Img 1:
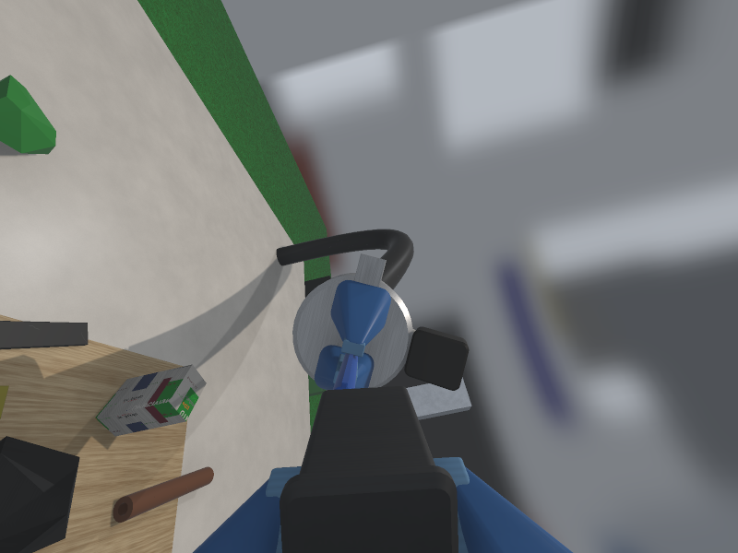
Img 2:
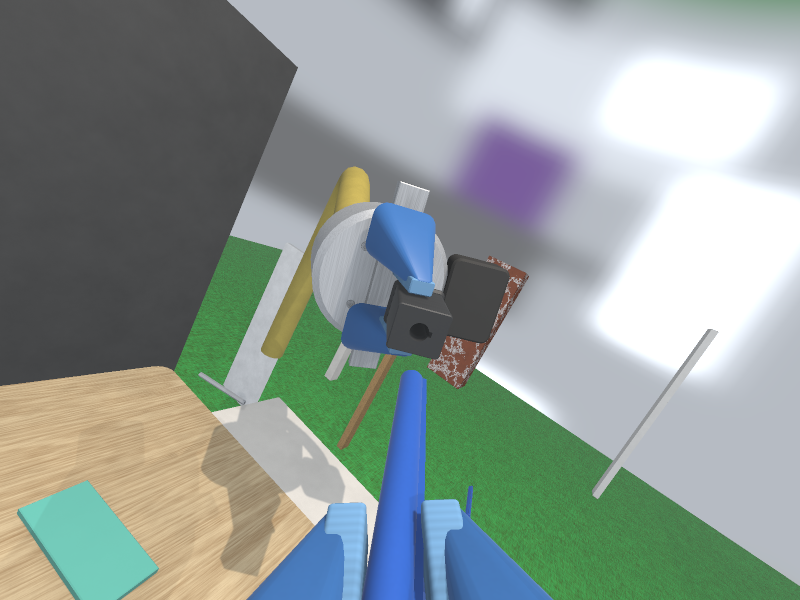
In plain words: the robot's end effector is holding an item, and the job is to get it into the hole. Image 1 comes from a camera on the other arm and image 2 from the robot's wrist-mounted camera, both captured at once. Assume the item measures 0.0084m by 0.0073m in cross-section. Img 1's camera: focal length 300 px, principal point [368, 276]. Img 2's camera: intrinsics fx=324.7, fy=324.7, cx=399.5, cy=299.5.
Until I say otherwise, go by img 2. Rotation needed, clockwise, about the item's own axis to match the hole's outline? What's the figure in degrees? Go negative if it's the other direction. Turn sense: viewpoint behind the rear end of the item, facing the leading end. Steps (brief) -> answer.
Across its leading end, its midline runs from [398, 378] to [424, 380]
Matched to the hole, that would run from [399, 375] to [424, 383]
So it's rolled about 13° counterclockwise
Answer: +13

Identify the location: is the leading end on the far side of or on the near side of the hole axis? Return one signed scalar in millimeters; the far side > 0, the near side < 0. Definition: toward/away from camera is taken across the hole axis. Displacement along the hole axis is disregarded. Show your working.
Img 2: leading end at [411, 379], hole at [419, 332]
Img 1: leading end at [342, 398], hole at [366, 433]
Let g be the gap along the axis, d the offset away from img 2's camera, and s the offset to the right in img 2
s ≈ -5.4 mm
In img 2 it looks 14.3 mm out along the axis: 0.4 g + 0.91 d + 0.05 s = 14.3
In img 1 it looks -7.1 mm across the axis (right is positive): -0.9 d + 0.43 s = -7.1
Solving: g = 24.3 mm, d = 5.3 mm
Answer: +5.3

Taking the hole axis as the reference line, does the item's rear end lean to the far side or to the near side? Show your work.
Leading end at [411, 379]
50 mm back along its center line: [396, 519]
If it were straight, that would be at [429, 531]
The difference has a component of 13.8 px to the near side
At about 4.22 px/mm, that's 13.8 / 4.22 = 3.3 mm
Its rear end leans asin(3.3 / 50) = 4° that way, so its leading end points to the far side
Answer: Near side

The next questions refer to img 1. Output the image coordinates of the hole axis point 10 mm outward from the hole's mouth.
[365, 412]

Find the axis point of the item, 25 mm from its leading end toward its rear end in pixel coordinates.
[346, 377]

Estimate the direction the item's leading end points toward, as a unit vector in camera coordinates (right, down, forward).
[0.02, -0.08, -1.00]

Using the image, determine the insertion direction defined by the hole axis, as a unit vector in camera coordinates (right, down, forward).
[0.03, 0.05, -1.00]

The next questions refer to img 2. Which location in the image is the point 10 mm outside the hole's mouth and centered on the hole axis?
[421, 343]

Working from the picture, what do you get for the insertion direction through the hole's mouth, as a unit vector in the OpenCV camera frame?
[-0.03, -0.30, 0.95]

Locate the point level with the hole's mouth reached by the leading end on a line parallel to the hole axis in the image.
[407, 346]

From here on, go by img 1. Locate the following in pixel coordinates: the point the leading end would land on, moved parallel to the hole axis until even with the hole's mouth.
[336, 446]

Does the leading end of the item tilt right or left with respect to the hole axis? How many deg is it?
1 deg left
